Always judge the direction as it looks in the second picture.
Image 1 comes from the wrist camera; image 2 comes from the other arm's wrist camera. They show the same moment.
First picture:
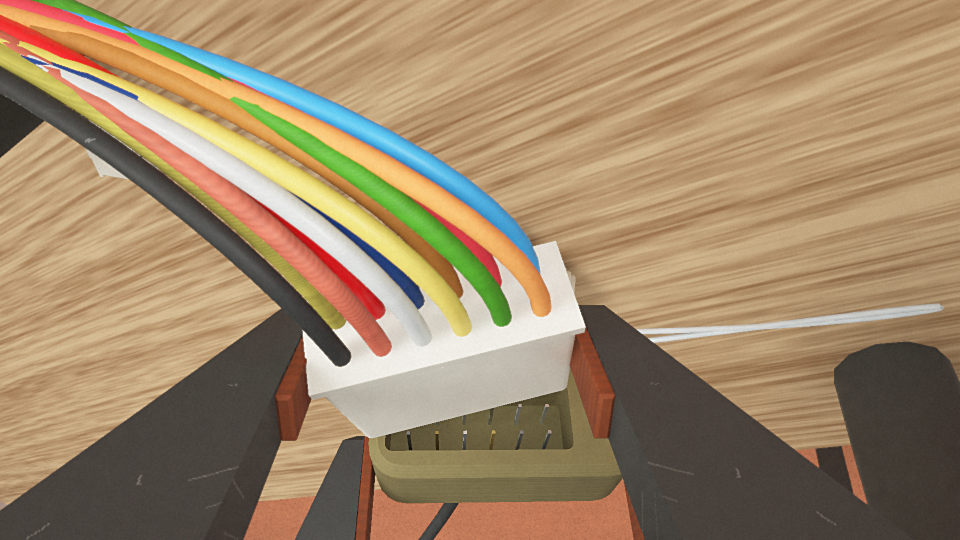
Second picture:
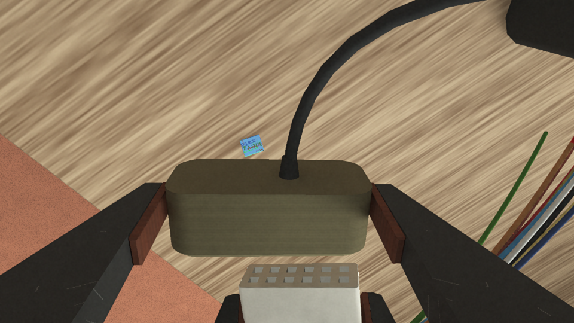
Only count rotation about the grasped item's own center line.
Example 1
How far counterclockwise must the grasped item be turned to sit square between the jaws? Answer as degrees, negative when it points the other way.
12

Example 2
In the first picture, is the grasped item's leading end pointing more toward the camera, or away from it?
away

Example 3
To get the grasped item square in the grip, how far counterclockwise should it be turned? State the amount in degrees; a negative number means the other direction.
12
